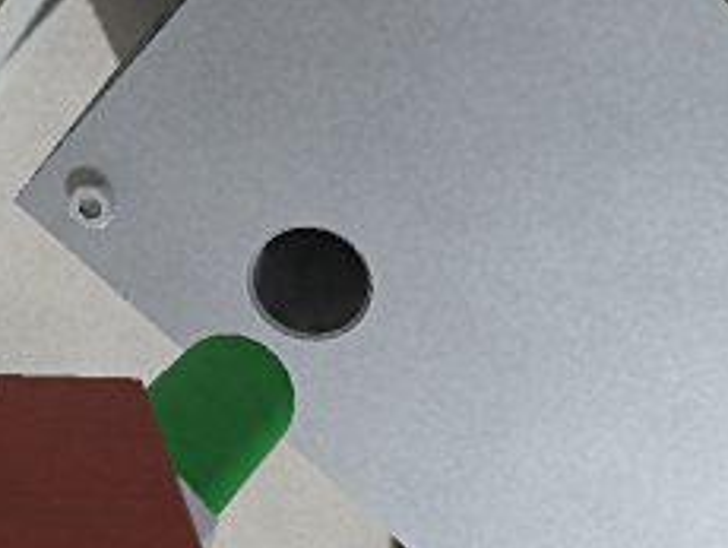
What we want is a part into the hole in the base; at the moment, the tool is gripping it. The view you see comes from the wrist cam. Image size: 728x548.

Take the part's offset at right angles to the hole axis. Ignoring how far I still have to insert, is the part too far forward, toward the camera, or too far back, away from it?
It's too far forward.
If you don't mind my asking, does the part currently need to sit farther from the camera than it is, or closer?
farther
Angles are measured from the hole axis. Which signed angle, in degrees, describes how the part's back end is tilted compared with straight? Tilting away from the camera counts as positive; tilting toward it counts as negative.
-9°
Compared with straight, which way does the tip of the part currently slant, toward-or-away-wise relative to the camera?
Away from the camera
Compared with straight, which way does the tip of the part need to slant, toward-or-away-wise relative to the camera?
Toward the camera
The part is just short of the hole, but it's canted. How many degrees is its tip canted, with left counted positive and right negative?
-8°
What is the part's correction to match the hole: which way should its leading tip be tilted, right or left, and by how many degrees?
Left, 8 degrees
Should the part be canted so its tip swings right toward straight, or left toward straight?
Left
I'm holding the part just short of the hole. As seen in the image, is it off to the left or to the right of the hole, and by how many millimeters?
To the left, 1.9 mm
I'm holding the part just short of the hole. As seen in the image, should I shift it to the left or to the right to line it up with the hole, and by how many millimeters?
To the right, 1.9 mm
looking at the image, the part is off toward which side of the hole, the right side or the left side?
the left side
